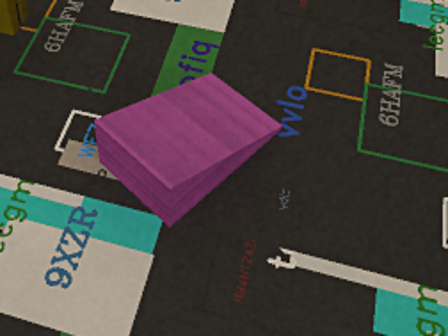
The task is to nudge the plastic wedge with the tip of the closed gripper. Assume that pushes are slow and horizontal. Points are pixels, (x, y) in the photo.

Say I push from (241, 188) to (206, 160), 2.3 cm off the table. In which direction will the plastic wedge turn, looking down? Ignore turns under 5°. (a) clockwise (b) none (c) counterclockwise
b
